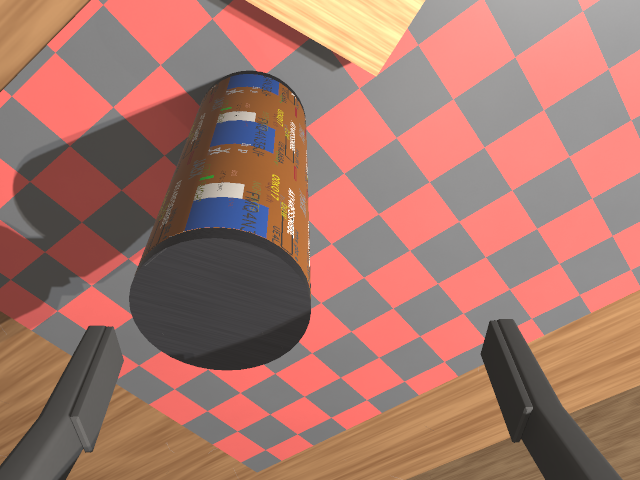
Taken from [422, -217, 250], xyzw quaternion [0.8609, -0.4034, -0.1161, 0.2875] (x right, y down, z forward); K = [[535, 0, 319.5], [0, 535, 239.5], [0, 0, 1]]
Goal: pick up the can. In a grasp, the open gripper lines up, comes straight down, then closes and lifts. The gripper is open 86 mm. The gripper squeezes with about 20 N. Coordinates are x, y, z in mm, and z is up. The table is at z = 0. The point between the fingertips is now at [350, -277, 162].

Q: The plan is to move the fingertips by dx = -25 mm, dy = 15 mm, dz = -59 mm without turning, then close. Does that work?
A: Yes.

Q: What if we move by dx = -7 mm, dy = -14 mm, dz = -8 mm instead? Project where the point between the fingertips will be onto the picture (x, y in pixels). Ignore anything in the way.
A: [329, 356]

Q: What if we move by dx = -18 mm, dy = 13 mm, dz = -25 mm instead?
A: [224, 290]

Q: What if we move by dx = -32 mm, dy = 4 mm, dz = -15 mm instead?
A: [219, 355]

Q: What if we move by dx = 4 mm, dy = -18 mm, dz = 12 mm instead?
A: [377, 401]
